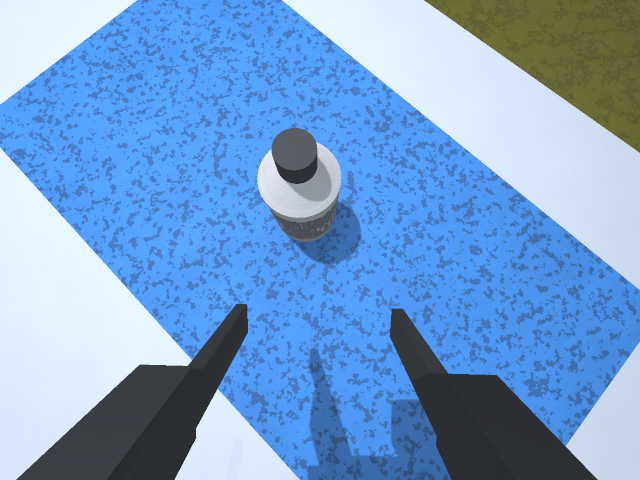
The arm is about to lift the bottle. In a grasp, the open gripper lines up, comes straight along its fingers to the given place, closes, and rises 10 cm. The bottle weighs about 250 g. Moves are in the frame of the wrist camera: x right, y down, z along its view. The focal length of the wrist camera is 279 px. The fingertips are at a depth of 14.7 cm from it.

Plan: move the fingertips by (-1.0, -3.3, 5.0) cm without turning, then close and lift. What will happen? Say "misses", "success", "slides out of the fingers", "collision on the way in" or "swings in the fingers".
misses

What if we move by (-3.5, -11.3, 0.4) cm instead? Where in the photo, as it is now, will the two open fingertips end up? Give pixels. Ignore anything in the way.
(186, 108) and (324, 112)

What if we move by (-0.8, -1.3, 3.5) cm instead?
(249, 283) and (364, 286)

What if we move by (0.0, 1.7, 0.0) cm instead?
(248, 350) and (390, 354)

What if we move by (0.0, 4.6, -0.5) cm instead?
(245, 412) and (393, 416)
